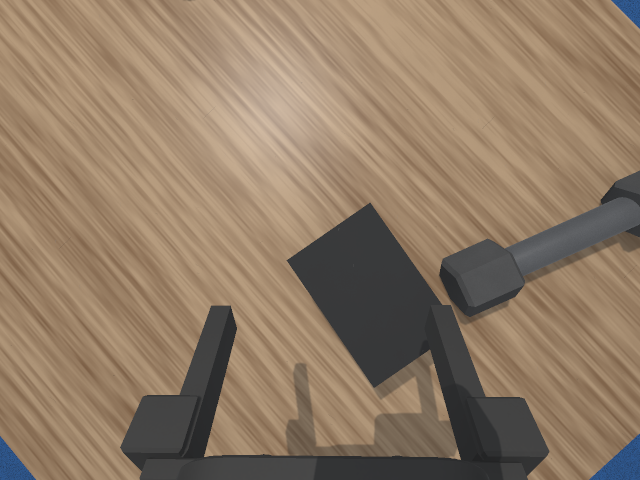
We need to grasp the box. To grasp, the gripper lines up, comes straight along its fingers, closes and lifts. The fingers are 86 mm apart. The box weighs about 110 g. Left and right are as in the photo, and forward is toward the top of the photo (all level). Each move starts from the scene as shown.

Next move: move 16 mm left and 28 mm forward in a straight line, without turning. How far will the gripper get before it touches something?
All the way

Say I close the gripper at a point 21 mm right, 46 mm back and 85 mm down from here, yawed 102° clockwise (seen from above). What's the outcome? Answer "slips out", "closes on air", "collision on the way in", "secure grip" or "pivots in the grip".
collision on the way in

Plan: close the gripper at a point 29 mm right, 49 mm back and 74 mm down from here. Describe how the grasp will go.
It slips out as the fingers close.

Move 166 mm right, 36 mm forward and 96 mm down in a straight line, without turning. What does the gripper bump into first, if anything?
The box

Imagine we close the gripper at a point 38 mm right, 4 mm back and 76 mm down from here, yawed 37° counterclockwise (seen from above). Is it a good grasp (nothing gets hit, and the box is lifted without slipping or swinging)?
Yes.

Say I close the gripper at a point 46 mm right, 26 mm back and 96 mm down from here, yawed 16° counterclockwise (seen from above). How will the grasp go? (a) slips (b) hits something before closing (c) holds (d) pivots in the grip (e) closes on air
c
